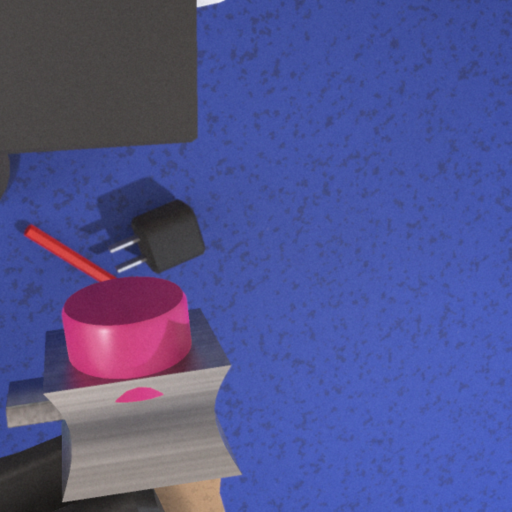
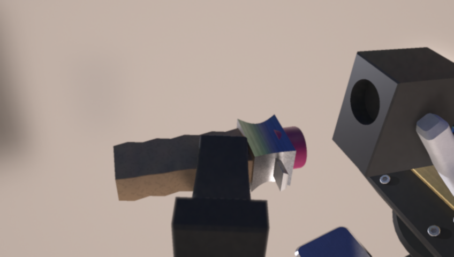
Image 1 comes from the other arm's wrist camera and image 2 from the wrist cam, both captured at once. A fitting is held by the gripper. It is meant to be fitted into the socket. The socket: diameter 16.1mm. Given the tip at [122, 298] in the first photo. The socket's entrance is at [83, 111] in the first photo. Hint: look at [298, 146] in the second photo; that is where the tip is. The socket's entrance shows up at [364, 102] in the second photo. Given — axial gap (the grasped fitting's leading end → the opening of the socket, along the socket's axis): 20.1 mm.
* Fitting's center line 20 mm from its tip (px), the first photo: [142, 442]
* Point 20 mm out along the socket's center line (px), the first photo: [91, 243]
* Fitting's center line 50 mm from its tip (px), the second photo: [160, 166]
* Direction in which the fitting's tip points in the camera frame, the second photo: [0.97, -0.12, 0.22]
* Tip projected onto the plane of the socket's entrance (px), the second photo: [345, 140]
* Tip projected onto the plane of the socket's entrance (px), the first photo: [115, 137]

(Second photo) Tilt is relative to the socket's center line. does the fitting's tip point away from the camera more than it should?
no

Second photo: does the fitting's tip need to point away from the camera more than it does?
yes

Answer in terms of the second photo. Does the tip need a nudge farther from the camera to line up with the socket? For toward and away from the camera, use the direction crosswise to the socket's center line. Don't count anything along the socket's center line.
No
